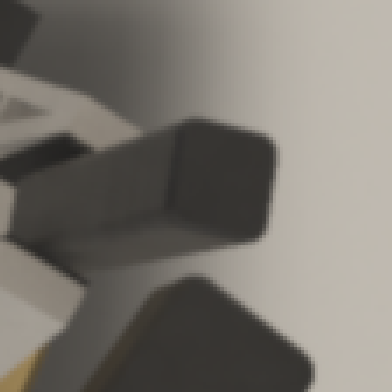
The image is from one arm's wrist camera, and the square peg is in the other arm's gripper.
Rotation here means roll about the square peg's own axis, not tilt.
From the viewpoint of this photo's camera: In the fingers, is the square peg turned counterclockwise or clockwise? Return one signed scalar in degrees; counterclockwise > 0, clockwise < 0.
19
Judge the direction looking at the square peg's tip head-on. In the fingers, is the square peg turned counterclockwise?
Yes
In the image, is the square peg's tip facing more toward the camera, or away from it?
Toward
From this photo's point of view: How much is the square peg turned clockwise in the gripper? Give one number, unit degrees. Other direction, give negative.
-19
